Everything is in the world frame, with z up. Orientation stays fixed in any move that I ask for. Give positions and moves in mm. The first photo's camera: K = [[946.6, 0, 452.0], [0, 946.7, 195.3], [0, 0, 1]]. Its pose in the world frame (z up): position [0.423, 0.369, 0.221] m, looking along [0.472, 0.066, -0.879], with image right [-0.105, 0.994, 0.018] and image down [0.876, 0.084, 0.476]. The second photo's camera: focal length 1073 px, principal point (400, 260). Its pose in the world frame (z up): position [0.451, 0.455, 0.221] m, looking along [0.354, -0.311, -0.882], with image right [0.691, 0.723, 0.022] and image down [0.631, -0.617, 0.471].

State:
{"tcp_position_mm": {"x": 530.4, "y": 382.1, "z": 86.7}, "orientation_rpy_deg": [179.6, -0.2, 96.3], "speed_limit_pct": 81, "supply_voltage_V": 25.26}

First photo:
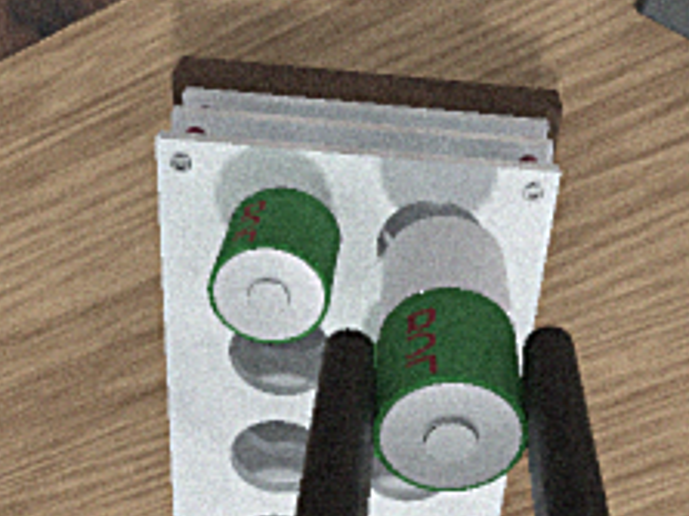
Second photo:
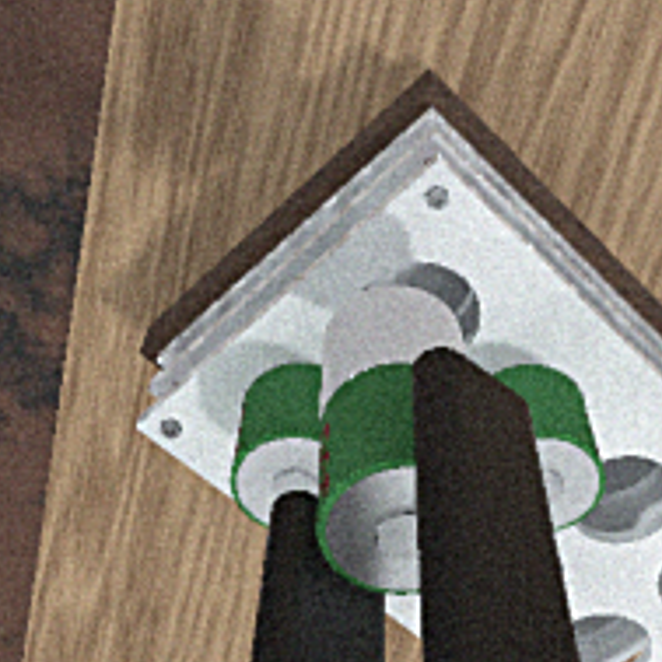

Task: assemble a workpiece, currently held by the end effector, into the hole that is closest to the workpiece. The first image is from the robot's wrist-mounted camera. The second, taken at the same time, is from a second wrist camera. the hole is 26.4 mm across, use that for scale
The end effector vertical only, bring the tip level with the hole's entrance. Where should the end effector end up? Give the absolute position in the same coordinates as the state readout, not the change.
{"x": 530.4, "y": 382.1, "z": 63.5}
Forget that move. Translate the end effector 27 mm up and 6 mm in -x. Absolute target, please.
{"x": 524.4, "y": 382.1, "z": 113.7}
